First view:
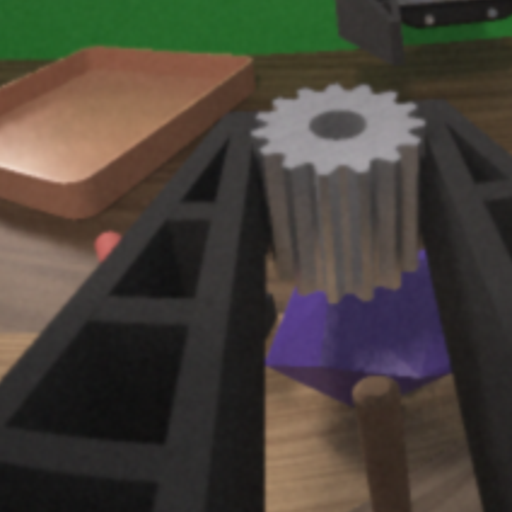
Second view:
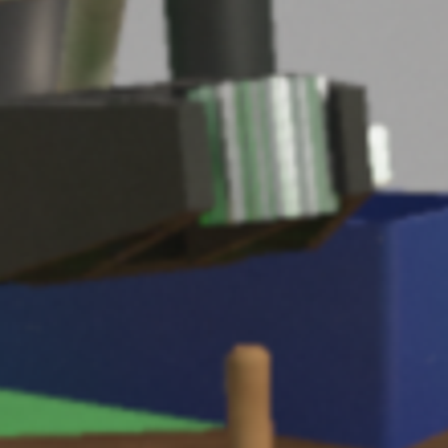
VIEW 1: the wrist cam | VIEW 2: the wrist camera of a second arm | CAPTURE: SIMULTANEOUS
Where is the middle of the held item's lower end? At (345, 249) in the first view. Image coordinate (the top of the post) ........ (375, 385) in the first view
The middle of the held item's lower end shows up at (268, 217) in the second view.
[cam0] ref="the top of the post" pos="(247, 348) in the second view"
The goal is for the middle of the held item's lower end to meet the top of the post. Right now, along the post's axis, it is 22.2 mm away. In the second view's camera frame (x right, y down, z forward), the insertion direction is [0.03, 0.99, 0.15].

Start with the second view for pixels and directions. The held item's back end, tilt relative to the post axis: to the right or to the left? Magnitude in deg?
left, 5°
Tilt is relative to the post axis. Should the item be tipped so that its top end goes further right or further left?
right
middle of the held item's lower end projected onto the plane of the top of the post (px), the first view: (360, 359)
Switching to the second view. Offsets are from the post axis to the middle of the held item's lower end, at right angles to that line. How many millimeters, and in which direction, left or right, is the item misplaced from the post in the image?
4 mm, right
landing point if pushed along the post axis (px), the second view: (269, 354)
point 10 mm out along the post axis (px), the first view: (369, 340)
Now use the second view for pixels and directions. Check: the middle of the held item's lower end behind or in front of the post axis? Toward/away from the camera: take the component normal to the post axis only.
in front
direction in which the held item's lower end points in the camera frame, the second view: [0.11, 0.99, 0.04]
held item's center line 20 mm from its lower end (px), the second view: (255, 91)
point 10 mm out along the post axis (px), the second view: (246, 288)
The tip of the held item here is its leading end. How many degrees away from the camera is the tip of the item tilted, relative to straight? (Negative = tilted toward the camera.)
-6°
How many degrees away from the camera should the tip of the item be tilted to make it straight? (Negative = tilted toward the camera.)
6°
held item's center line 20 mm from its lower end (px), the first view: (338, 130)
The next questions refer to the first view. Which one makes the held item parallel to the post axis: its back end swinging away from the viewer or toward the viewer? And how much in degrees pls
away, 7°
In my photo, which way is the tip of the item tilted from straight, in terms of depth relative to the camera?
Away from the camera
